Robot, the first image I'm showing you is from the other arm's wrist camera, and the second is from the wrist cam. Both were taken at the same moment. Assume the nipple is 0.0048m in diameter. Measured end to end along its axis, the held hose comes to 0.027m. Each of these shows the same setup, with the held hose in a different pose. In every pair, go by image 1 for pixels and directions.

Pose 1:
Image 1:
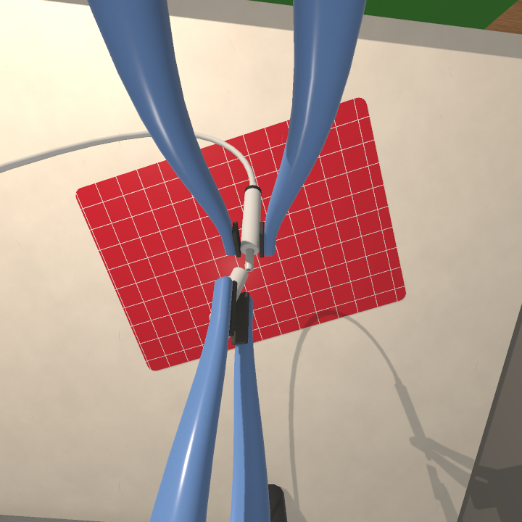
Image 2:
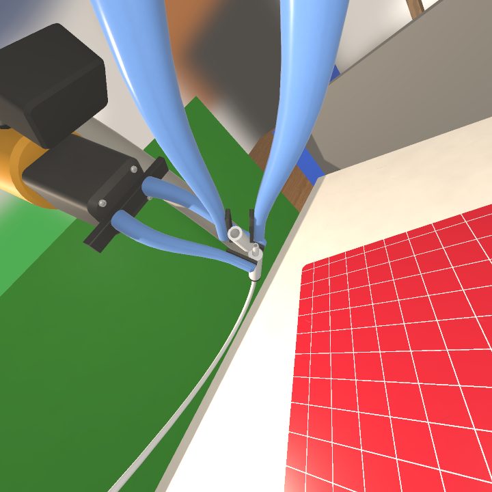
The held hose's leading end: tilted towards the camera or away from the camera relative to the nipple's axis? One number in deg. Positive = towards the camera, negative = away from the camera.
-6
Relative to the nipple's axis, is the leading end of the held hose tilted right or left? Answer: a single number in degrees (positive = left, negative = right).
-18
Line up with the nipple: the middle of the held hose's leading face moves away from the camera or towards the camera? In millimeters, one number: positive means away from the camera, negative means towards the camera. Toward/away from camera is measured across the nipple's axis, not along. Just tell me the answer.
3.4
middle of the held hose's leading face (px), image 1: [241, 272]
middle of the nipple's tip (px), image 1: [248, 270]
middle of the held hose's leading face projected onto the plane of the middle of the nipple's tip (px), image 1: [241, 266]

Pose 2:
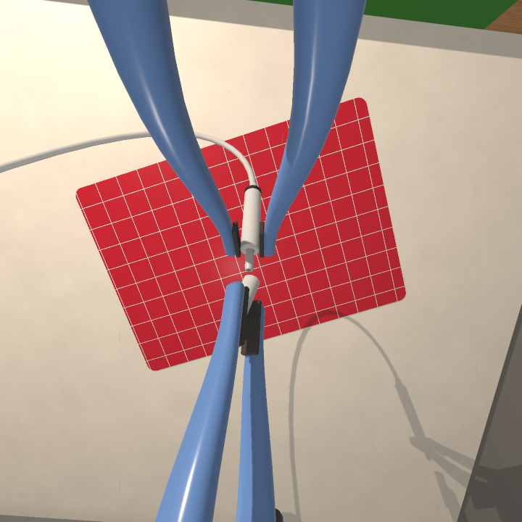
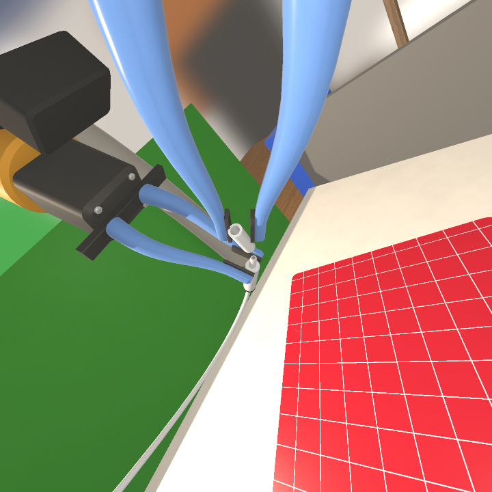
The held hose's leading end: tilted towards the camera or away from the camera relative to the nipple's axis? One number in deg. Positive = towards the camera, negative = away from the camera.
-13
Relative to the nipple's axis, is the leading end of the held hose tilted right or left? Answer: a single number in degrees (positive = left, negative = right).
-17
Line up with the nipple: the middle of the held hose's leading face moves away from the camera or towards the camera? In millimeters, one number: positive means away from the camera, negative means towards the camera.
4.5
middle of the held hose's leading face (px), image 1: [252, 280]
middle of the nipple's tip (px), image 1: [248, 270]
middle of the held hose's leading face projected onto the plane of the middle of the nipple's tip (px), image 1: [252, 265]

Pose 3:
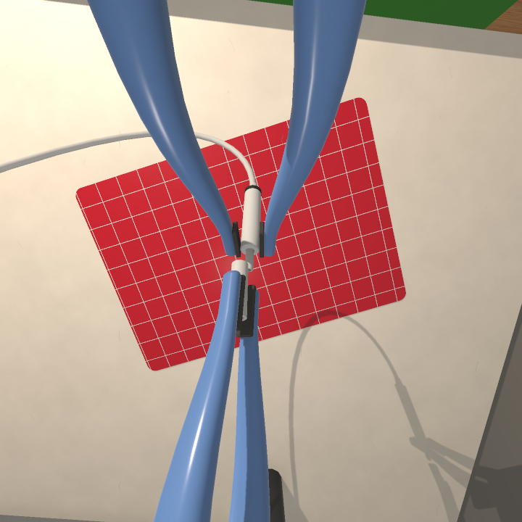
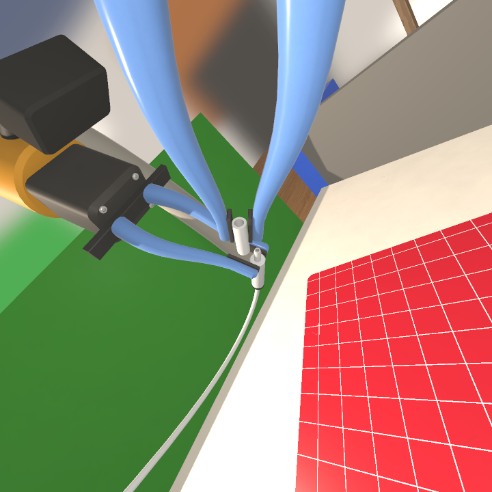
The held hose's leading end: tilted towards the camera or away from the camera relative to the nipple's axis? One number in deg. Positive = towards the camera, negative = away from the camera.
-3
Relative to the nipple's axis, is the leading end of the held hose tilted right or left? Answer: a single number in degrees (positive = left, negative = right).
1
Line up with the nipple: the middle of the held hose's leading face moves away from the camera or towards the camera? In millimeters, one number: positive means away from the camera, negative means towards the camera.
7.2
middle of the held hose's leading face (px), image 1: [240, 264]
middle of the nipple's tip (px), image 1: [248, 270]
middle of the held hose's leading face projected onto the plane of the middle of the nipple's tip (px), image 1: [240, 262]
